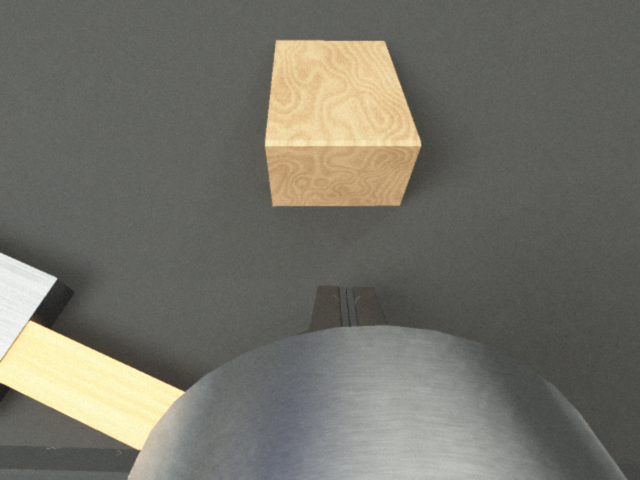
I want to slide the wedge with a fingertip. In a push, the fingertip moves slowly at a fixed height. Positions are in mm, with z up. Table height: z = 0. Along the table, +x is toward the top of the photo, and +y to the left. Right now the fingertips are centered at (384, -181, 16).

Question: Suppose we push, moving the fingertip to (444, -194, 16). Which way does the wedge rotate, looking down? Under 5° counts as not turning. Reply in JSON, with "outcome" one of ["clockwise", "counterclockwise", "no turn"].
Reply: {"outcome": "counterclockwise"}

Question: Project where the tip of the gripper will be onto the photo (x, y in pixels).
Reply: (376, 141)

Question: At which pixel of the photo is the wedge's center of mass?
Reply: (335, 121)

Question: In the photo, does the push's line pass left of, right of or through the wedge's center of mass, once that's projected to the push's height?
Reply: Right of it
